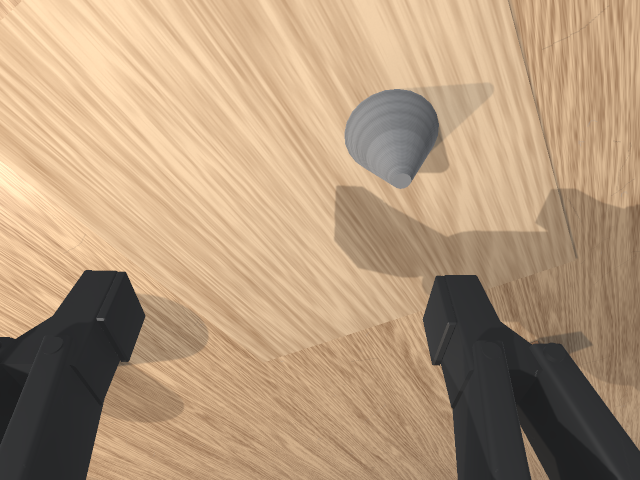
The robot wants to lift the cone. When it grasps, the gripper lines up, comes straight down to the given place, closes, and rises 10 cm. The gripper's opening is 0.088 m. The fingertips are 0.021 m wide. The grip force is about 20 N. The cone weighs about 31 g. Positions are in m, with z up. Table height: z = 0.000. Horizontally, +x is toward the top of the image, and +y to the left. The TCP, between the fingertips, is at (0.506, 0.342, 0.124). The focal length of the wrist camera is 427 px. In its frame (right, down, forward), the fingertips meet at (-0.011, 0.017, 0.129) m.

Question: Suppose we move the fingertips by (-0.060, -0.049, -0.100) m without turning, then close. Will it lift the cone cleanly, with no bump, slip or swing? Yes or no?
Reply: No
